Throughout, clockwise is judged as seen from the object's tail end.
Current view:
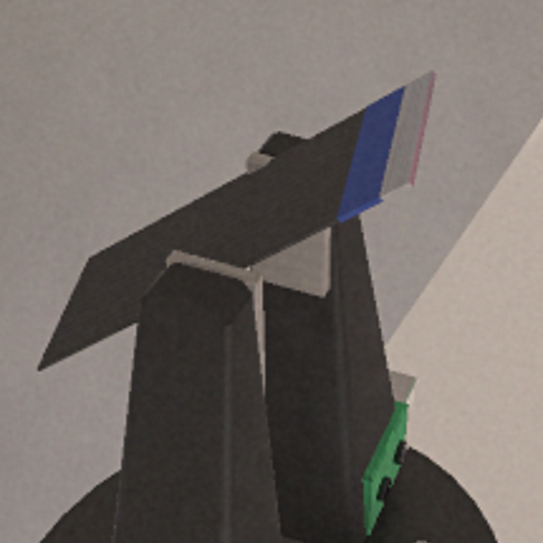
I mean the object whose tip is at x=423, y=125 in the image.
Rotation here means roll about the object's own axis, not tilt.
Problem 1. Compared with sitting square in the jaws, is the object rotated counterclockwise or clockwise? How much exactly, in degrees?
12.3 degrees clockwise
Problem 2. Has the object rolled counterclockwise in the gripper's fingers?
no
